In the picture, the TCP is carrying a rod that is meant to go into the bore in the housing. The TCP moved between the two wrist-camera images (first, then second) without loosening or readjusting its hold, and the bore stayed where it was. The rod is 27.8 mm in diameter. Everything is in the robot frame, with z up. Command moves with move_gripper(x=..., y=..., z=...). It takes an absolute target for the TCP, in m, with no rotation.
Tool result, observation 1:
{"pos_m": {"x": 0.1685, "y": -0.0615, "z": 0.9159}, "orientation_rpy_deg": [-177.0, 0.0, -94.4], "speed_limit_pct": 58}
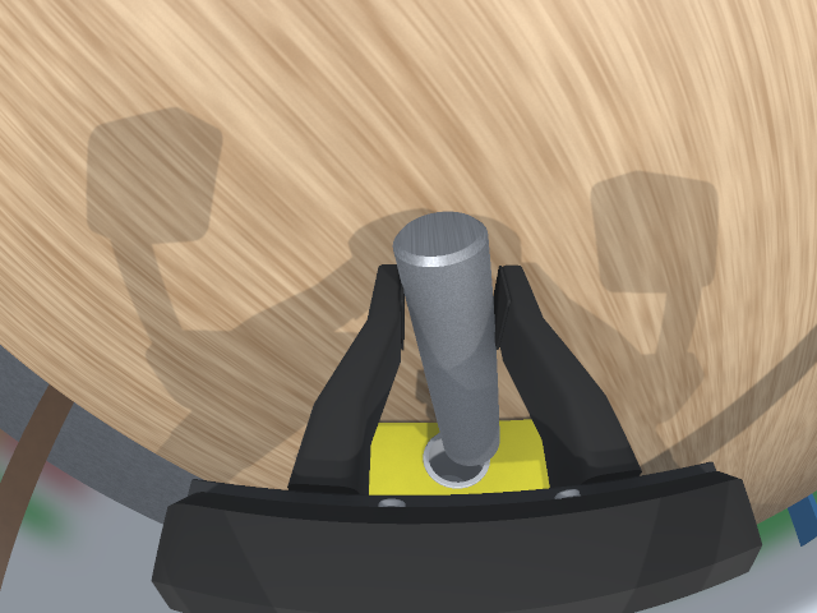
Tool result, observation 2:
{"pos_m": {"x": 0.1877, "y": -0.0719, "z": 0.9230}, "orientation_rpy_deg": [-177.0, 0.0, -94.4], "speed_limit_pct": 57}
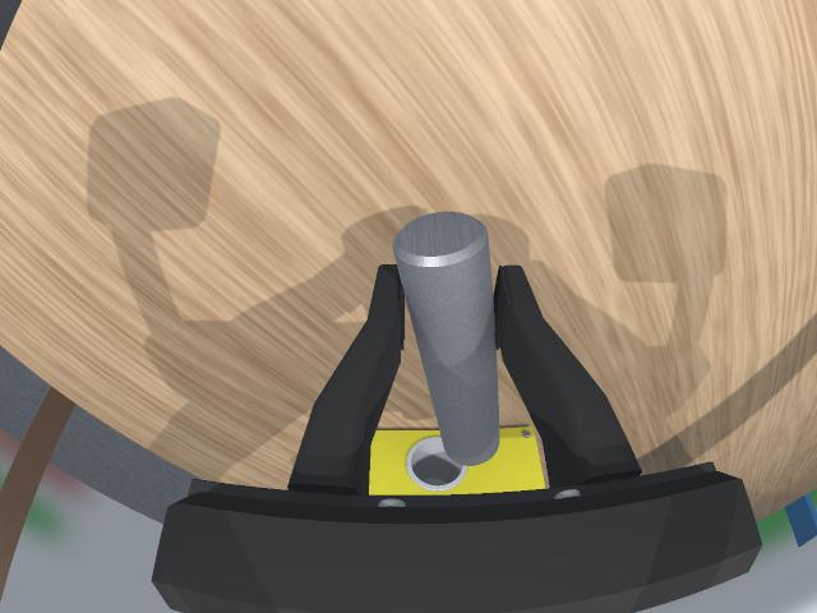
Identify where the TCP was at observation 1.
{"x": 0.1685, "y": -0.0615, "z": 0.9159}
